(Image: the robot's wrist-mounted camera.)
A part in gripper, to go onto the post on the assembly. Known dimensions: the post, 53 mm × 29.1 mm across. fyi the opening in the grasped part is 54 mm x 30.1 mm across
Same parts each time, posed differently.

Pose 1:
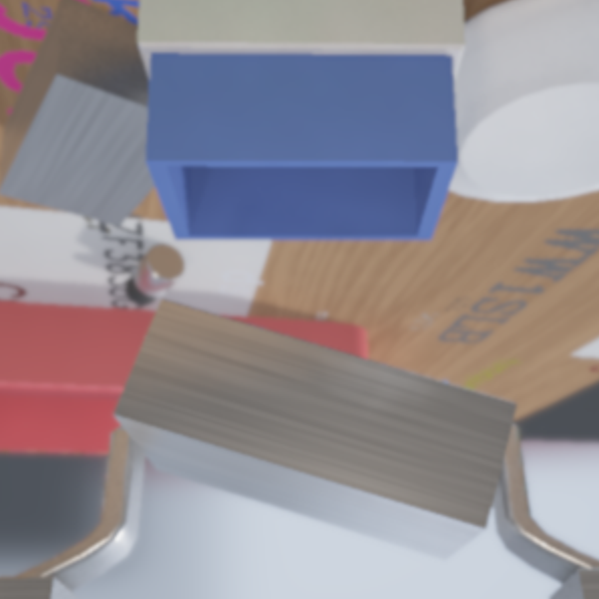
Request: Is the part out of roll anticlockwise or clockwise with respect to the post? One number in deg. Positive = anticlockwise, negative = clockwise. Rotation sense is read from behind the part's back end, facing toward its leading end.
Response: 1
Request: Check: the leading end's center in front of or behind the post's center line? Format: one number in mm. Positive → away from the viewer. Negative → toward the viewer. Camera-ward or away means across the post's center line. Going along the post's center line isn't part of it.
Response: 0.2
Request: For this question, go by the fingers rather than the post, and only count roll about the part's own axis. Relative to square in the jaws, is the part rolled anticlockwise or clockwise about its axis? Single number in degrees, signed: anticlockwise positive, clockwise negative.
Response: -1
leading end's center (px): (333, 387)
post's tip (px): (303, 204)
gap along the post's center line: 35.8 mm

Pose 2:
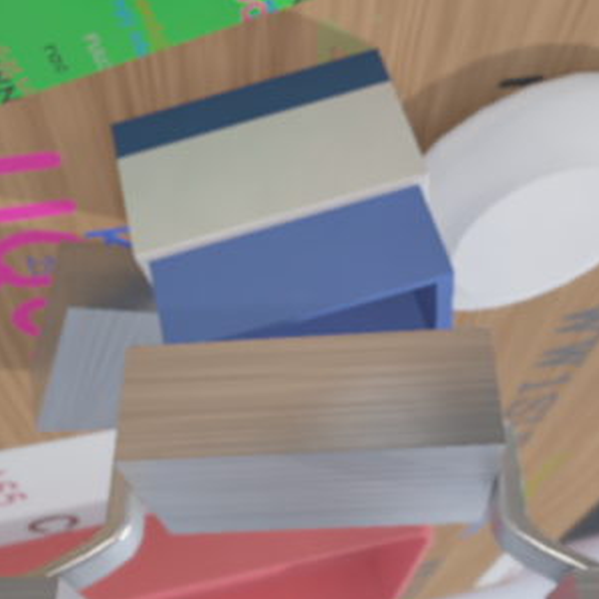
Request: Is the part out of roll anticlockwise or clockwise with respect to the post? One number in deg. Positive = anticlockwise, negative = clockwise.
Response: -3
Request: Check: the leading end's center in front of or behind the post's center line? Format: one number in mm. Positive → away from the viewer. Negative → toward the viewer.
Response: -6.6
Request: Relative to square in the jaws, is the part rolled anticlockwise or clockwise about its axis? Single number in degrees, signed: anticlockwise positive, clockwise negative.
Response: 5
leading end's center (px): (315, 388)
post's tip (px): (320, 353)
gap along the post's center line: 10.4 mm

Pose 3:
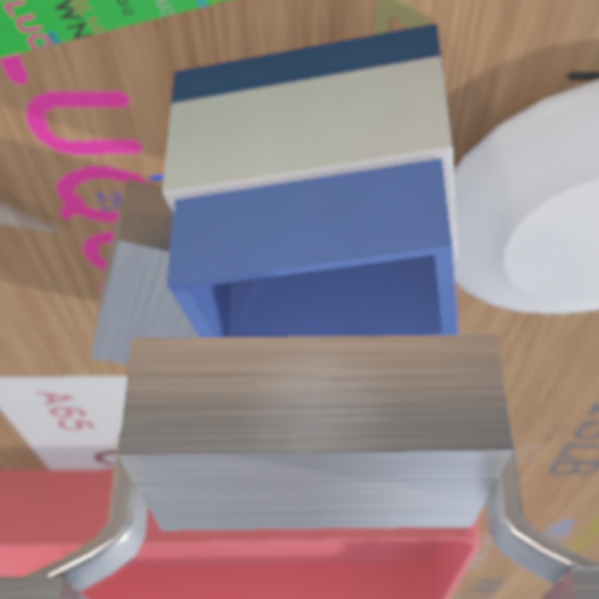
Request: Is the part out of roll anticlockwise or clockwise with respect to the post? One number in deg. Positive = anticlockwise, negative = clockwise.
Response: -11
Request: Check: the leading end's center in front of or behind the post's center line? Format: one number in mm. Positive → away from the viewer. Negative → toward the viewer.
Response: -5.5
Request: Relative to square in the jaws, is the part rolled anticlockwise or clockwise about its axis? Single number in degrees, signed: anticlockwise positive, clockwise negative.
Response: 0
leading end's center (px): (315, 388)
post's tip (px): (320, 311)
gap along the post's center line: 20.4 mm

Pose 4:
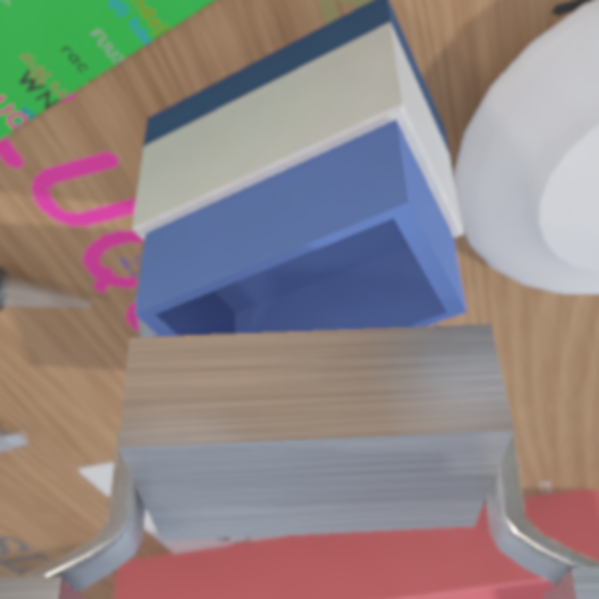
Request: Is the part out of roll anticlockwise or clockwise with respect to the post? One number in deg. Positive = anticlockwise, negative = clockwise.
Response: -27
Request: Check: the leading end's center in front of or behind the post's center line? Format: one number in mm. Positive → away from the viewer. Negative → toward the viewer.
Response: 6.6
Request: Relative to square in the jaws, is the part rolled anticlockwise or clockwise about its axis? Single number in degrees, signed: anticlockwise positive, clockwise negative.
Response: 0
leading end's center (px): (312, 390)
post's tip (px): (302, 313)
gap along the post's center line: 12.5 mm

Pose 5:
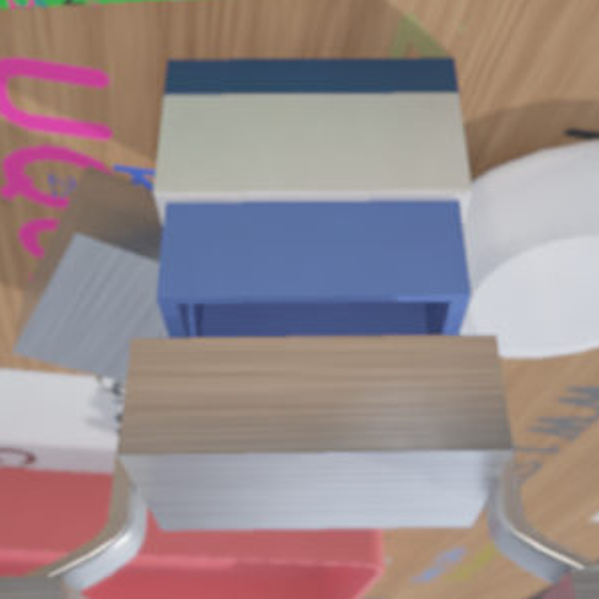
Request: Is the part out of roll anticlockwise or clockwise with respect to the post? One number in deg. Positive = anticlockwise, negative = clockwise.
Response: 0
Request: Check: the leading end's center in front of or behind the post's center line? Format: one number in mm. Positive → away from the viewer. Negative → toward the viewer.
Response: 0.0
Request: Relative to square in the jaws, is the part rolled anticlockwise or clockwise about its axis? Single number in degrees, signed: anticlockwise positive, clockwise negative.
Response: 0
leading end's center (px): (315, 388)
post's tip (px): (314, 343)
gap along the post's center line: 9.5 mm

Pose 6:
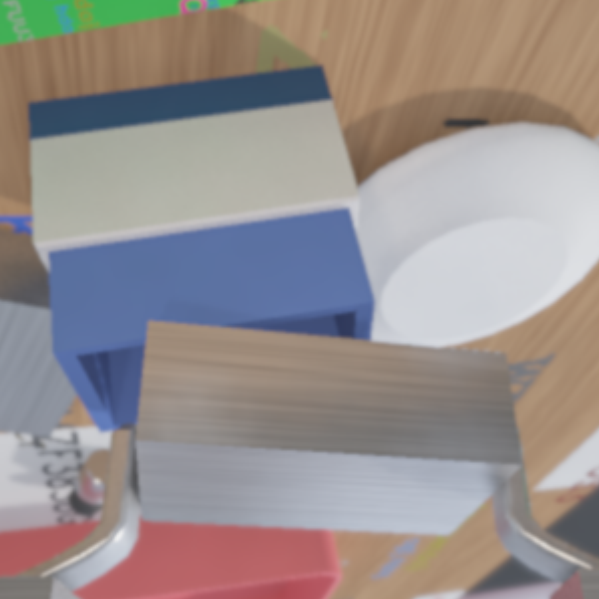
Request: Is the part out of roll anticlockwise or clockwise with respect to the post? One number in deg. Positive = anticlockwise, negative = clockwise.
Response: -10
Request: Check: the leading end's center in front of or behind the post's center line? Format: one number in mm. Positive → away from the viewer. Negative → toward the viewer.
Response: 1.1
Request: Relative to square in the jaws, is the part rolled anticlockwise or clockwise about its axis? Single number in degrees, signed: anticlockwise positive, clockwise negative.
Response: -10
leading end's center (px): (316, 388)
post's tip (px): (227, 372)
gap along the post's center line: 5.9 mm

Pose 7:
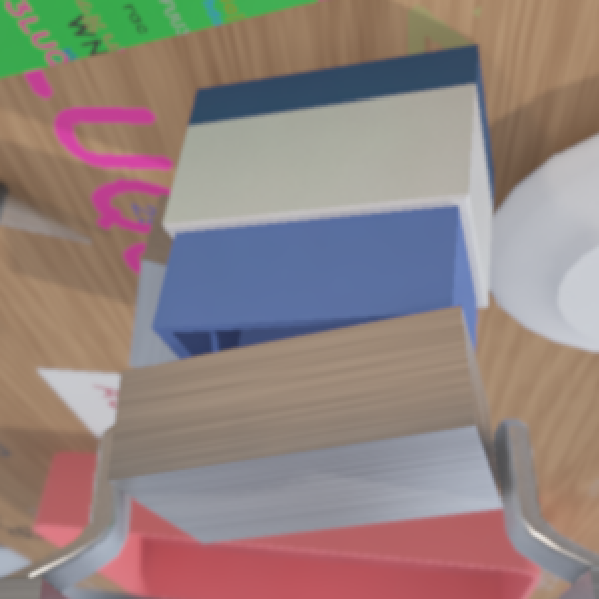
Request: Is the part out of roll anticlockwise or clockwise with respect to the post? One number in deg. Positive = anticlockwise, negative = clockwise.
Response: 2
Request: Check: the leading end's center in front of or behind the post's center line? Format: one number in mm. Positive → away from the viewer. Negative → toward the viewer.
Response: -0.1
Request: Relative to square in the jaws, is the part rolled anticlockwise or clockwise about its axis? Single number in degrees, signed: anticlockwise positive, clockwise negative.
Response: 18
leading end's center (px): (314, 388)
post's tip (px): (317, 363)
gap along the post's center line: 5.1 mm

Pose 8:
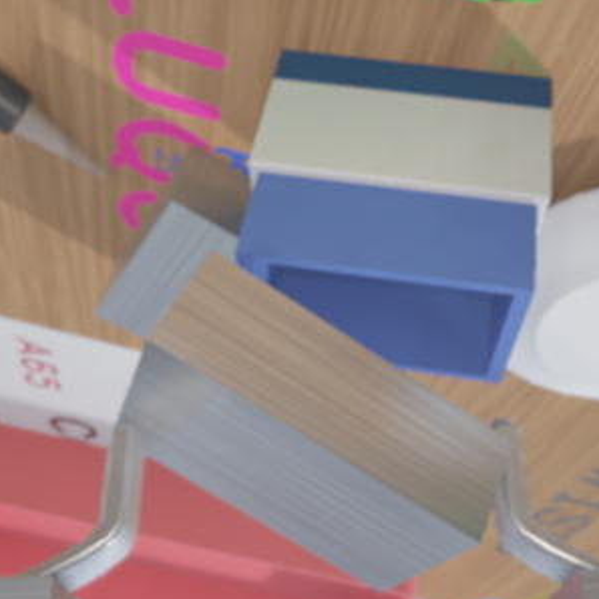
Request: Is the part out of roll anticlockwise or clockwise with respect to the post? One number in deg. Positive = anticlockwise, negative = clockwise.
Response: -22
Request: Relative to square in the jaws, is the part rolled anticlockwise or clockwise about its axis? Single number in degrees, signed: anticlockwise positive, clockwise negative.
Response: -24
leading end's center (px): (327, 394)
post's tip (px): (377, 322)
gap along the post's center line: 17.6 mm
